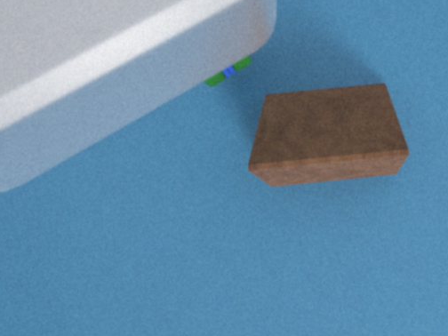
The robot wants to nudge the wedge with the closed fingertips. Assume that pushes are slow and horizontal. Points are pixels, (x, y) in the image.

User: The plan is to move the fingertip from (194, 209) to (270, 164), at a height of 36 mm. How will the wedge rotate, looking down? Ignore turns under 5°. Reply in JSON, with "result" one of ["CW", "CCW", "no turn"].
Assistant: {"result": "no turn"}
